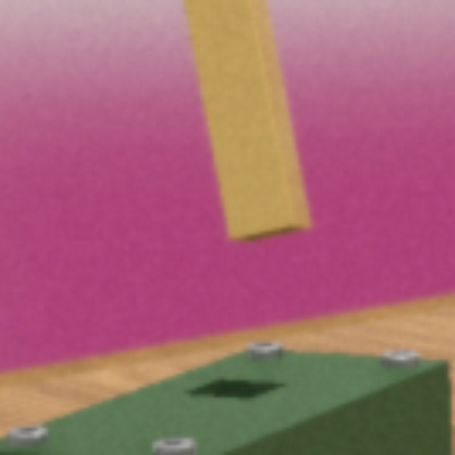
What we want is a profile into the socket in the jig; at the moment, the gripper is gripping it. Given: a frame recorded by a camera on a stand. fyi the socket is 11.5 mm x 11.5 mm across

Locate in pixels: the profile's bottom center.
(271, 233)

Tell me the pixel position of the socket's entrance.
(235, 388)

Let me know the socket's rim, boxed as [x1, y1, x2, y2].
[180, 379, 289, 399]

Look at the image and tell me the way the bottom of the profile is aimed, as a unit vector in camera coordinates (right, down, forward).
[0.19, 0.97, -0.17]

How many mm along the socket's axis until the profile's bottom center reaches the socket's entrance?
22.4 mm

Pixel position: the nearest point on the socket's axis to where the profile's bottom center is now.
(228, 235)

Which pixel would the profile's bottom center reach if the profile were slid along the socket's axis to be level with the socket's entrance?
(277, 387)

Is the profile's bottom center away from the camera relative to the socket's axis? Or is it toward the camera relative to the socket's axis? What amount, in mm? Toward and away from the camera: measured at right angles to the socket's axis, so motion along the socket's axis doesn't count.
Unclear from this view: somewhere between 6.0 mm toward and 5.0 mm away. I'd look again from closer, or from another side.

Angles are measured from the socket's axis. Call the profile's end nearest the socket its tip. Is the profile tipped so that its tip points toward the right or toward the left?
Its tip points toward the right.

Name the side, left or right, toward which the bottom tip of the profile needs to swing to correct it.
left

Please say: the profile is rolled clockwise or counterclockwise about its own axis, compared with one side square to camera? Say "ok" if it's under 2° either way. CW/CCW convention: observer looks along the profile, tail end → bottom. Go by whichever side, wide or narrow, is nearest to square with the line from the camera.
clockwise

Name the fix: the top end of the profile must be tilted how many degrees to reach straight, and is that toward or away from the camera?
14 degrees toward the camera

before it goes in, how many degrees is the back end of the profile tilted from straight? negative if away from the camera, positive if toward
-14°

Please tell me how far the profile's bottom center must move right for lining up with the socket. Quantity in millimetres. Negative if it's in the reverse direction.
-6.1

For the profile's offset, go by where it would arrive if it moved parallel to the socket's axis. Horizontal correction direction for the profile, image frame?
left

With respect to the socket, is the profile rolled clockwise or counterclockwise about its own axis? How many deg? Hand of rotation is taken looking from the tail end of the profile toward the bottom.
15° counterclockwise
